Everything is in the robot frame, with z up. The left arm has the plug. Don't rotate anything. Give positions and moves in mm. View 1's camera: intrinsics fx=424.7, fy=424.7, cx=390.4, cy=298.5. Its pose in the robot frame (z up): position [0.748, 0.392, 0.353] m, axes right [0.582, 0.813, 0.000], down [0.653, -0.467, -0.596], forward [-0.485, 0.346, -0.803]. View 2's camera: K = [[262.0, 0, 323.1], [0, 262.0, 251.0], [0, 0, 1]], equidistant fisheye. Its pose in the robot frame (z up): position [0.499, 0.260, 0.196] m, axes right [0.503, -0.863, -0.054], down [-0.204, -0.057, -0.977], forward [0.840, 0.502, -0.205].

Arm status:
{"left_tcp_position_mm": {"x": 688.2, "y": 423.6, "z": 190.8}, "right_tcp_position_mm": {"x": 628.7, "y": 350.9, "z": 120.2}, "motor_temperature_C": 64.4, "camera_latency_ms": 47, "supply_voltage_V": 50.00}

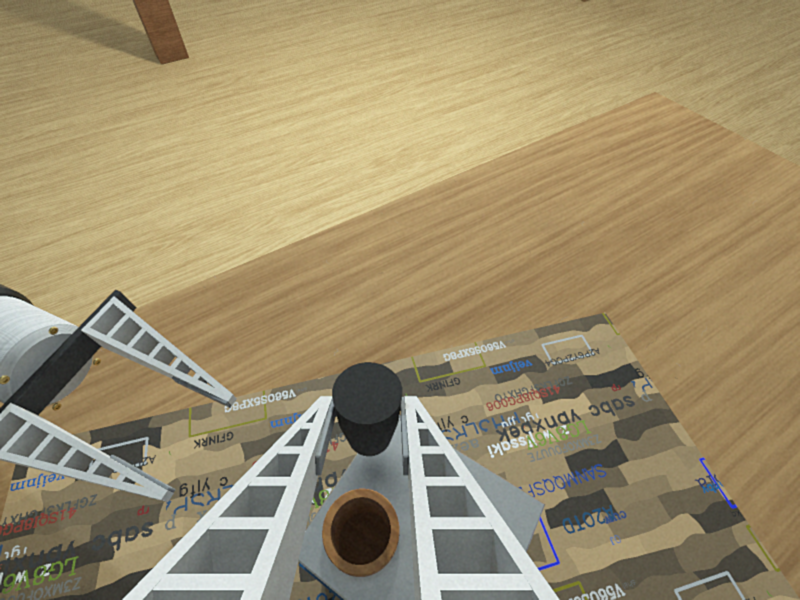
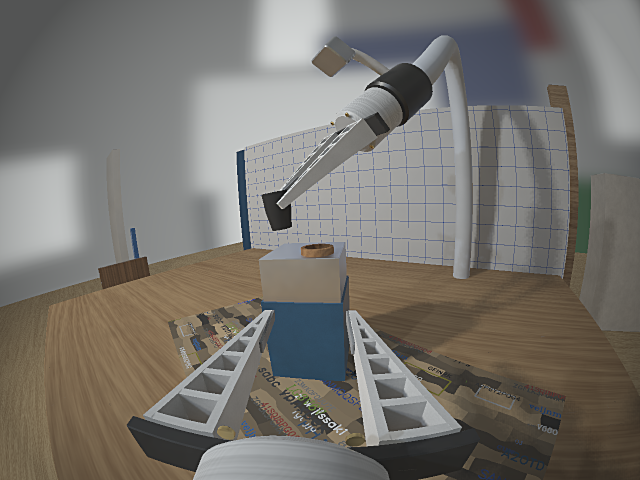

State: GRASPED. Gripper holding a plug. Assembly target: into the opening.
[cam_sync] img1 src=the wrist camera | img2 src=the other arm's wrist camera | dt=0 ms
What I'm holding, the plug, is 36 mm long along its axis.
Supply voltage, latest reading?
50.00 V
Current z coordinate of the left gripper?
190.8 mm
